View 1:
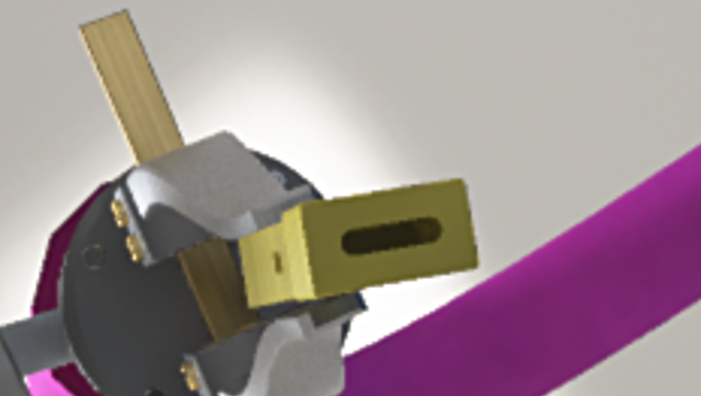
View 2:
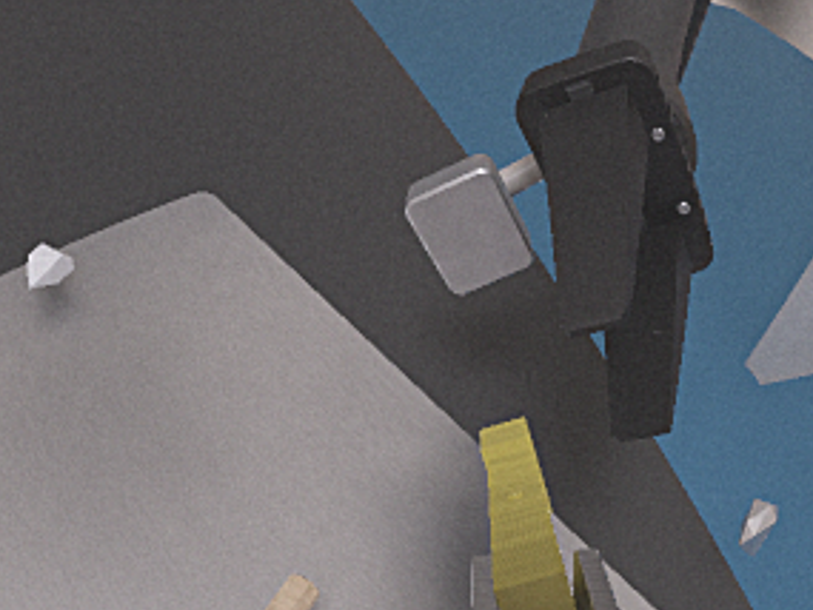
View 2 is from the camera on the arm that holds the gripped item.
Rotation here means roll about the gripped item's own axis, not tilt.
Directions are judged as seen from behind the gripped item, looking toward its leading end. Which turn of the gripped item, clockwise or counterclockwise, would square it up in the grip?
clockwise
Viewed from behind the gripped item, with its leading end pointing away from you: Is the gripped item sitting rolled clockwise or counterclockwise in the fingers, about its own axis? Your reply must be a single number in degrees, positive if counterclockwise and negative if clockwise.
14
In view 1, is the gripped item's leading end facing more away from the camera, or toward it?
toward
